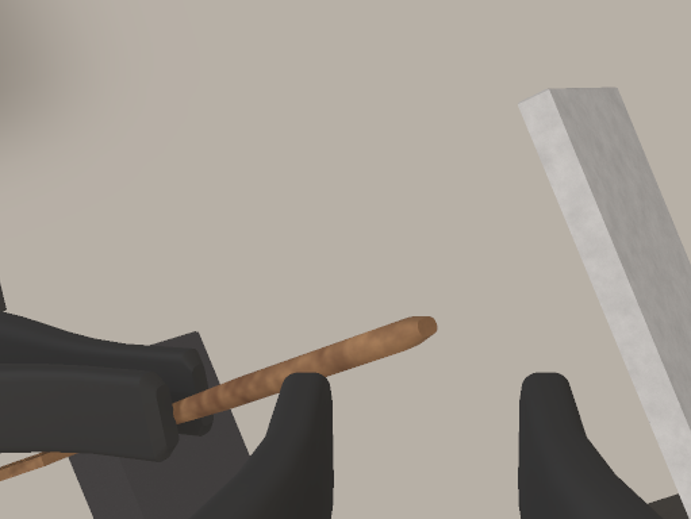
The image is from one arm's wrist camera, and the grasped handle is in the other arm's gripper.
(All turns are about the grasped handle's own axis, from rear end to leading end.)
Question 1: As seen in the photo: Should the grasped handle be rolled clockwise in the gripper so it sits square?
No
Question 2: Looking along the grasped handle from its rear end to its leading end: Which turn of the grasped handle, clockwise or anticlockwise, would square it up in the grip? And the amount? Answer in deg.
Clockwise, 6.8 degrees
